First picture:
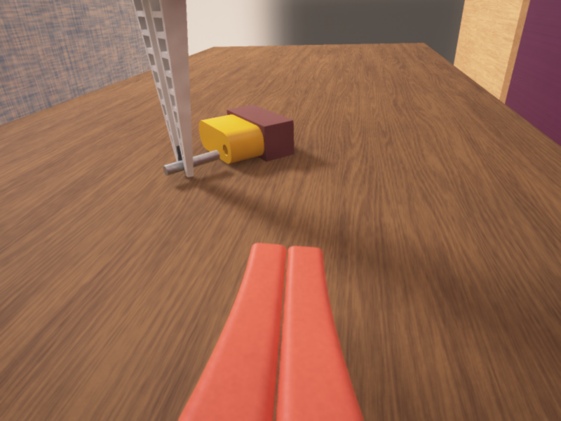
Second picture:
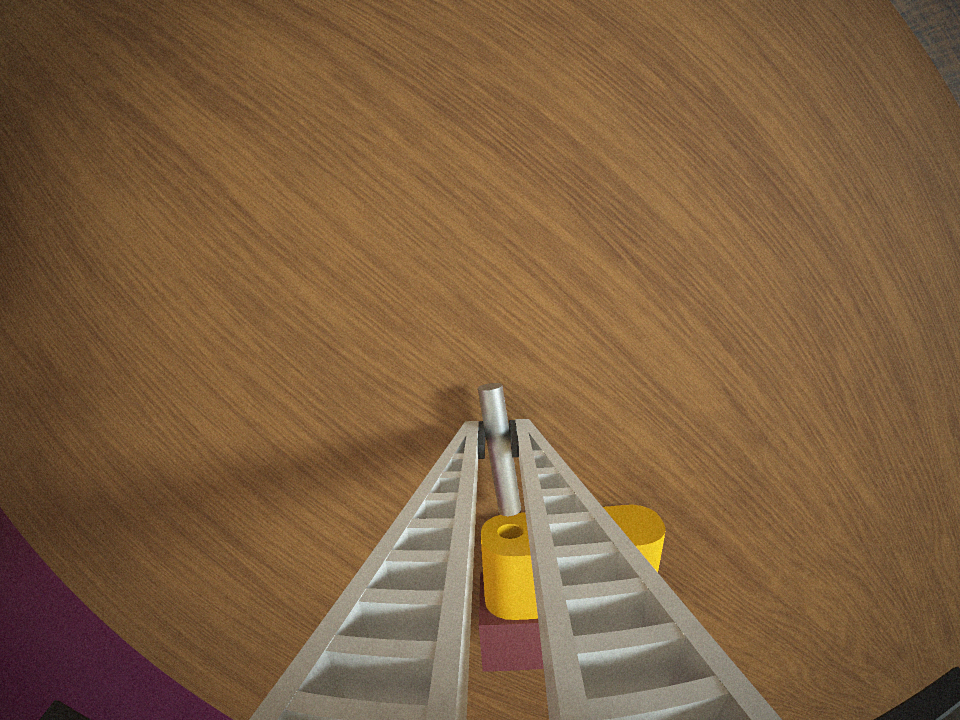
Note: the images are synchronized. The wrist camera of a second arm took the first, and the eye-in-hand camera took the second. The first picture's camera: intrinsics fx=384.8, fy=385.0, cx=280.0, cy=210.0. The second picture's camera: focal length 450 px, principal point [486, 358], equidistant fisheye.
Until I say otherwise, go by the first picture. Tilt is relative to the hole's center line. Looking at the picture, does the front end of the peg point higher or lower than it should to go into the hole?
higher

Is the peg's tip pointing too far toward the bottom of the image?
No

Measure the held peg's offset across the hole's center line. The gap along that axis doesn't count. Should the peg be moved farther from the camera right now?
No

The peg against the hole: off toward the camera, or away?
away

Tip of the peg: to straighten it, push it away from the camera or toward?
Toward

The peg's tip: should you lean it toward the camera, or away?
toward

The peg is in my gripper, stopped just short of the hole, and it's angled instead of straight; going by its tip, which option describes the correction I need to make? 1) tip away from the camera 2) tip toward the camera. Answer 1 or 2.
2

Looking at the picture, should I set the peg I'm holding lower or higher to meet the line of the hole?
higher
